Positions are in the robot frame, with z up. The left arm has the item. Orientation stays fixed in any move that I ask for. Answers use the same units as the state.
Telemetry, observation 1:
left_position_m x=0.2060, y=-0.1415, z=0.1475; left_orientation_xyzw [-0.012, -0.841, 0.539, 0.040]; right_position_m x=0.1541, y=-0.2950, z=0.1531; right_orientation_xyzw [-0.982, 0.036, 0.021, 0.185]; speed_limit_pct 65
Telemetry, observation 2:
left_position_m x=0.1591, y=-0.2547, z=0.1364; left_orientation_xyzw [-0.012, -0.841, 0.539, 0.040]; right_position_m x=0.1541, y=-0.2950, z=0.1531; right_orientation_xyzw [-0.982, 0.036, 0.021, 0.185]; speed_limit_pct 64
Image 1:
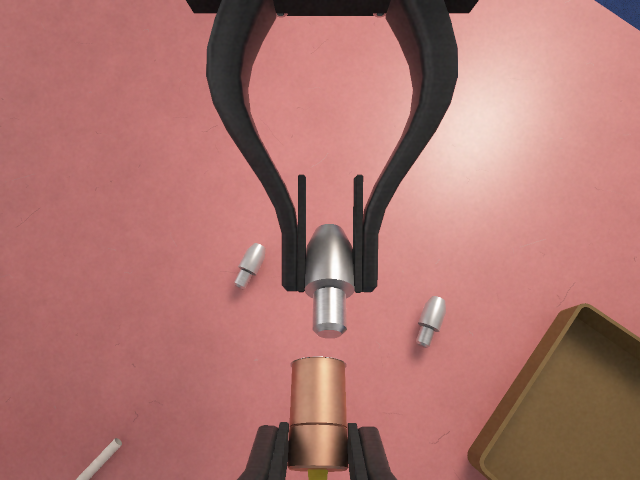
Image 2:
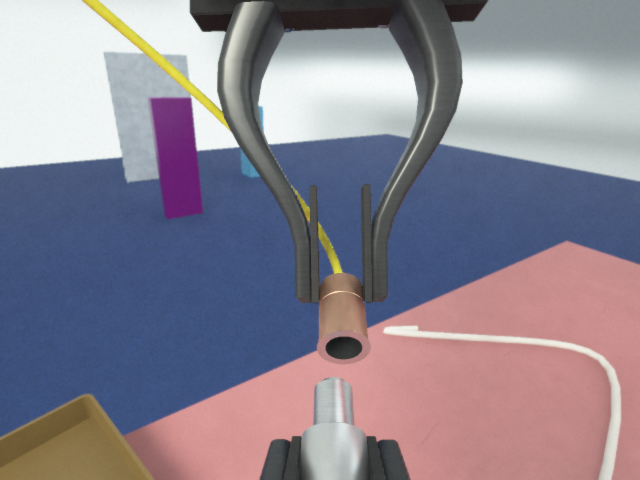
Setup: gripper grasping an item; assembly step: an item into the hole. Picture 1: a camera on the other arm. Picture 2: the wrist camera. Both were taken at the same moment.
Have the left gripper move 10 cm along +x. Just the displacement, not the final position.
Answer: x=0.1000, y=0.0000, z=0.0000

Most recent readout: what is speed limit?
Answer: 64%

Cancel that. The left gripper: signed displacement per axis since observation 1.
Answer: x=-0.0469, y=-0.1132, z=-0.0111
